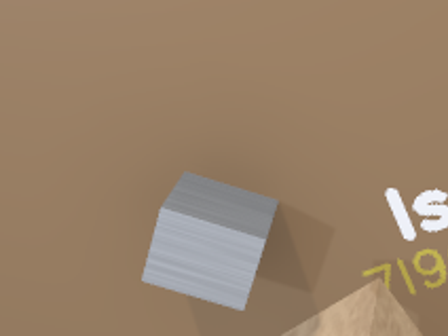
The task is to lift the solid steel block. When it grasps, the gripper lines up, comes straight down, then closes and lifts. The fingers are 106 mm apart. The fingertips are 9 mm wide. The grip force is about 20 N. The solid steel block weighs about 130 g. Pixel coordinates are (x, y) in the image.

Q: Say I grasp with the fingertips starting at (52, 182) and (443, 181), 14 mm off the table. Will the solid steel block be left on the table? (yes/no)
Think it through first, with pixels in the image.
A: Way in: clear.
The fingers overlap it by 13 mm from their tips.
They meet a corner or a slope.
That's too steep for friction to hold.
Answer: yes
